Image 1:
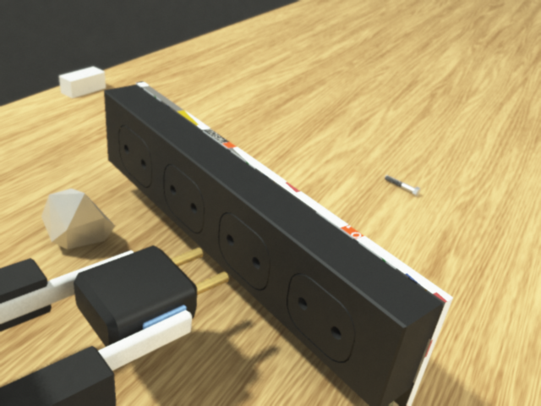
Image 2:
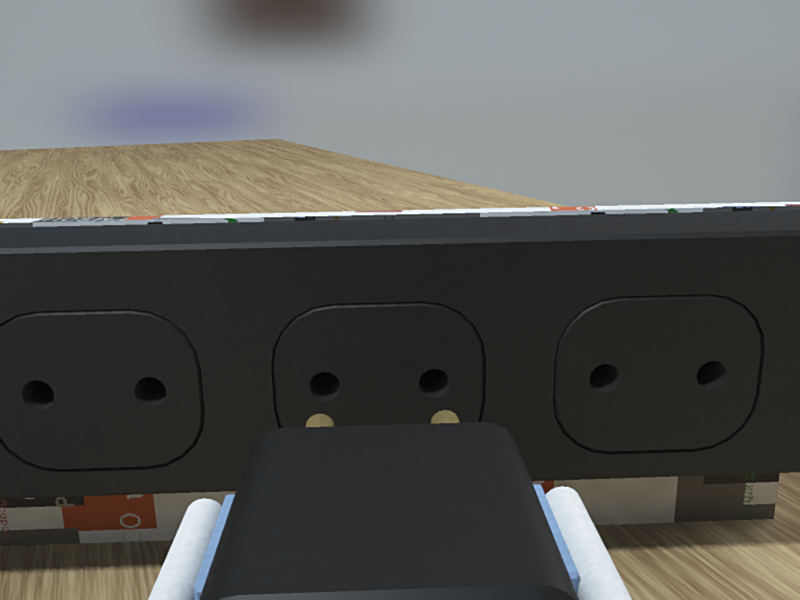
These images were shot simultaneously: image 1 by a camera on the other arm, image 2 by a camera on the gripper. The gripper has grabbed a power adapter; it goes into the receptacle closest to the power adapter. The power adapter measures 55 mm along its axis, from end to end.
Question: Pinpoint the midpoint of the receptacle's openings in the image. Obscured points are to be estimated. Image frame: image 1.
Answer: (242, 251)

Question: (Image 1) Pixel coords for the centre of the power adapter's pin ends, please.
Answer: (213, 263)

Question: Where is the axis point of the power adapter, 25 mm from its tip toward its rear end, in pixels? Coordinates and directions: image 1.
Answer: (162, 285)

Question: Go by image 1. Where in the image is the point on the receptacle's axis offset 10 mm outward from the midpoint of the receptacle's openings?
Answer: (224, 258)

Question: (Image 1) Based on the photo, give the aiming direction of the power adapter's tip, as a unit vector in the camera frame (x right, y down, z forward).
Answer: [0.77, -0.28, 0.58]

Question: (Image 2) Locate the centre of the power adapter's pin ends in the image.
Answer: (382, 423)

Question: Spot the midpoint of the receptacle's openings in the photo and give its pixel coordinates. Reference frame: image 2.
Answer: (379, 385)

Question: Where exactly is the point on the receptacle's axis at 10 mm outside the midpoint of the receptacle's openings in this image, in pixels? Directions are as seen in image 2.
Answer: (380, 408)

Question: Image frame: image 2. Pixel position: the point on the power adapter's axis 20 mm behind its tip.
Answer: (384, 490)

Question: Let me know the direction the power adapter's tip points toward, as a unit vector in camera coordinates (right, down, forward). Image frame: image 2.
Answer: [-0.03, -0.27, 0.96]

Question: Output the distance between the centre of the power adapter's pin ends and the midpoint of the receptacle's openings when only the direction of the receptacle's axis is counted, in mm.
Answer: 16.1

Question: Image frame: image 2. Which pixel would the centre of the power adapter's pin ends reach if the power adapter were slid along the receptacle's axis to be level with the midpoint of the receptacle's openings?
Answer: (381, 384)

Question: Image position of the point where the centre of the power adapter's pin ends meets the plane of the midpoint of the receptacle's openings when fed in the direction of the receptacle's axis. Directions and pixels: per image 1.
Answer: (243, 251)

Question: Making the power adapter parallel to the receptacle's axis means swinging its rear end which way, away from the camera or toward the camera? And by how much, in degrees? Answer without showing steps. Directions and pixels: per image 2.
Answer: 0°
